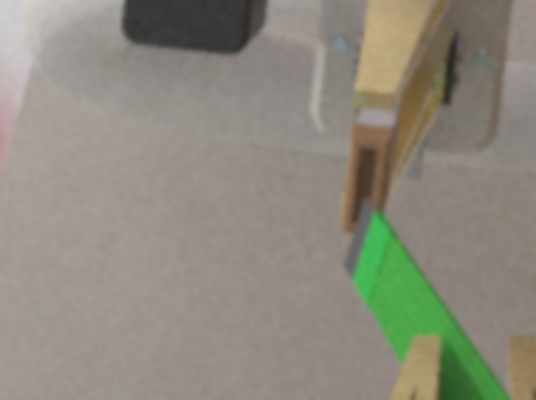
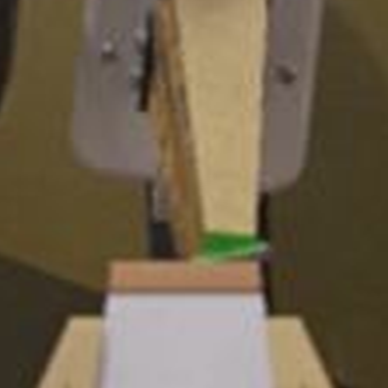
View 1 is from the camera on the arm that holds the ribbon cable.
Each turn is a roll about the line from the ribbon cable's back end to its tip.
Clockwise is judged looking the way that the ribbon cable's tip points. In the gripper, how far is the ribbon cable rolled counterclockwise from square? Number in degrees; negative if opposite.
-19.2
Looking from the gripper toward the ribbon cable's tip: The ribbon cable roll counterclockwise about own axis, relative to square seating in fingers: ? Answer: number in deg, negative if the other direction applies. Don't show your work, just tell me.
-19.2
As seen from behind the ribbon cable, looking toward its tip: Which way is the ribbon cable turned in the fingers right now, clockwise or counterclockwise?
clockwise
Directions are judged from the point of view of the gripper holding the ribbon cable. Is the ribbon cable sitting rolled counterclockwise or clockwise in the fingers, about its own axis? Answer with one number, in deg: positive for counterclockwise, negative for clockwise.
-19.2
